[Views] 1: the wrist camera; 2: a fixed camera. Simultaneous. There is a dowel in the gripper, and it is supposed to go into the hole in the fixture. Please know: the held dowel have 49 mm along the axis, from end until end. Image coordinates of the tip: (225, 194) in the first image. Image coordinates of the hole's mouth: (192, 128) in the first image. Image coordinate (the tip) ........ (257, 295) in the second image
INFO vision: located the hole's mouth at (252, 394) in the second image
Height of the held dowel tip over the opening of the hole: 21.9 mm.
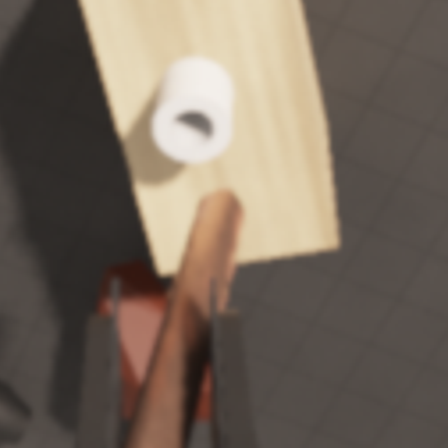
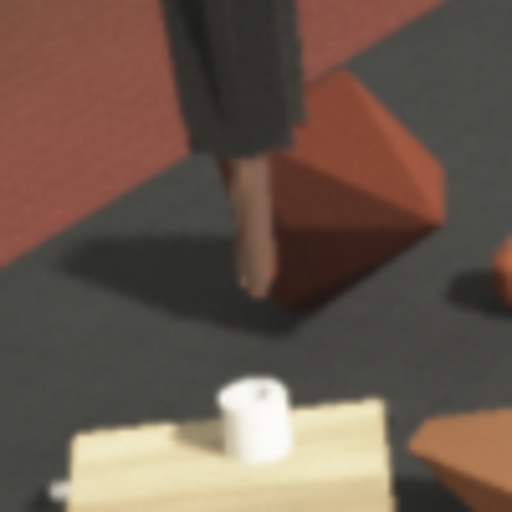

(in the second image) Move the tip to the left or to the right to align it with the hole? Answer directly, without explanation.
Left
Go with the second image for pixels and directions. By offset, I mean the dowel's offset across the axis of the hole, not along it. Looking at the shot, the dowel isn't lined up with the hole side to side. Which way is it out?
Right
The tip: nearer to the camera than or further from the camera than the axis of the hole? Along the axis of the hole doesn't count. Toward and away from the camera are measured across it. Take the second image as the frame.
Nearer
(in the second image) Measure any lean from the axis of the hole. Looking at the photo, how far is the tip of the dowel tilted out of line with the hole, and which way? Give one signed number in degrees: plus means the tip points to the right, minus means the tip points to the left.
-2.8°
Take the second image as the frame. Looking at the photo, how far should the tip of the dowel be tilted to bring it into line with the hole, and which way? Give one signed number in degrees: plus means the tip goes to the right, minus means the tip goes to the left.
2.8°
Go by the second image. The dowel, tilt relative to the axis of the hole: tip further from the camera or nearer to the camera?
Nearer
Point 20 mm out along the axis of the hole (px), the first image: (186, 212)
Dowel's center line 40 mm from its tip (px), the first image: (160, 429)
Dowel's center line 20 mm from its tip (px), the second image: (251, 185)
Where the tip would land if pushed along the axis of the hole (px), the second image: (270, 407)
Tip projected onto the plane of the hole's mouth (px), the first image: (228, 103)
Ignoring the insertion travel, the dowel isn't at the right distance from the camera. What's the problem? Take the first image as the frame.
It's too close to the camera.
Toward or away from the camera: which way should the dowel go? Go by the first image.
Away from the camera
